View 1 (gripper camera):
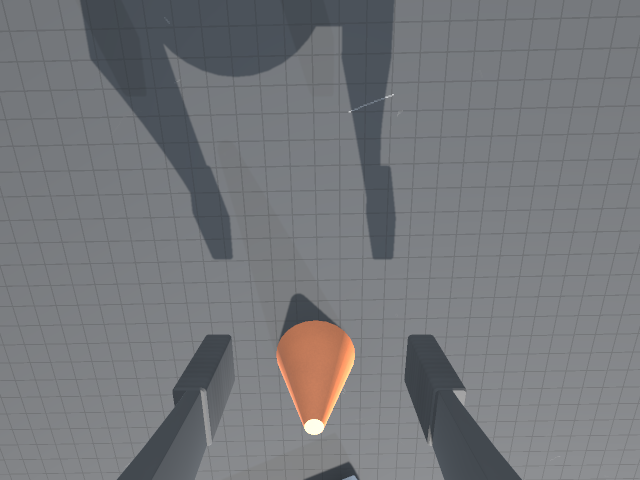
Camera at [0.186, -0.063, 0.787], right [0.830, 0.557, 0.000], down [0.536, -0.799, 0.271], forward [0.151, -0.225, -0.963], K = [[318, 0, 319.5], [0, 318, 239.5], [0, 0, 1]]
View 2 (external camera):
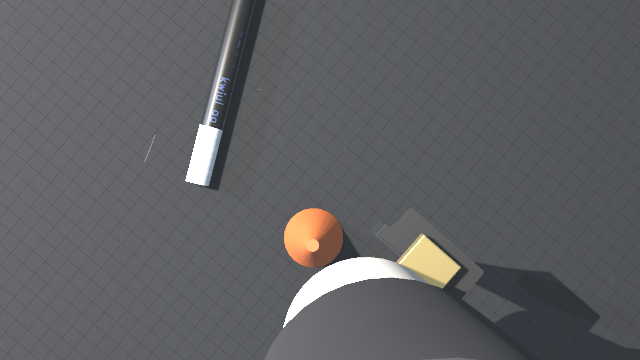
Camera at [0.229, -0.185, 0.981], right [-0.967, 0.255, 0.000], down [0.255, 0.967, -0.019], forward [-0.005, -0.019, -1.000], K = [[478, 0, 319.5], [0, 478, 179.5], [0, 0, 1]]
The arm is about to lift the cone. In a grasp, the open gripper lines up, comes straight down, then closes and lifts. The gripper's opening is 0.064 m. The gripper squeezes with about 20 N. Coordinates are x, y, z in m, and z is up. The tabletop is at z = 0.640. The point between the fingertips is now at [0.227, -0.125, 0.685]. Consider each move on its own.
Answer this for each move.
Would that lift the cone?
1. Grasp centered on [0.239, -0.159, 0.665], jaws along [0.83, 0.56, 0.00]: Yes.
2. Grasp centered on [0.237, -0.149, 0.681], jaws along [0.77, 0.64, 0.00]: Yes.
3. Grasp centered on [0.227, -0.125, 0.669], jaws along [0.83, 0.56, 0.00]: No.
